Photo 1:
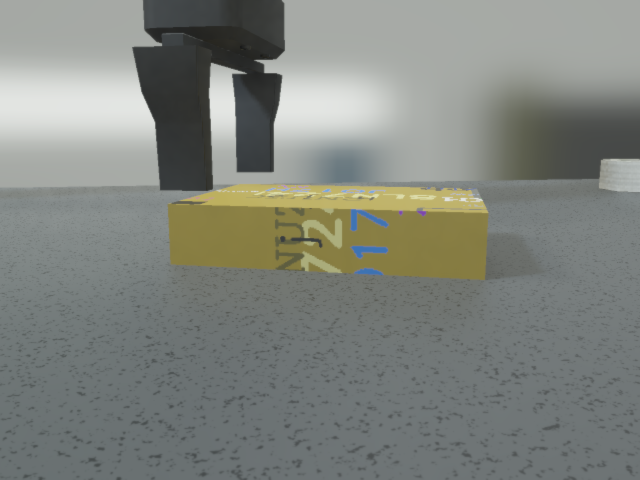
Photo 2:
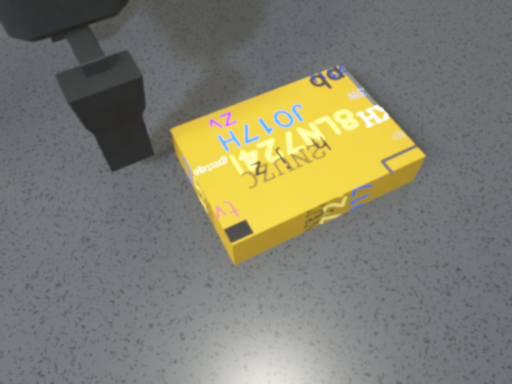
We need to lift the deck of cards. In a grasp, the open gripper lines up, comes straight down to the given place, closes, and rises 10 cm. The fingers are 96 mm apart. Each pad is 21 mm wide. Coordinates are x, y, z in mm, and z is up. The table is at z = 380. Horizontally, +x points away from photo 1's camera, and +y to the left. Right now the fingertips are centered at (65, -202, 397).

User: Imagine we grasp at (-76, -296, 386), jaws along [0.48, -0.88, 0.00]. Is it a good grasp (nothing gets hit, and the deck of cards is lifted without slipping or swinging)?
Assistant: No.
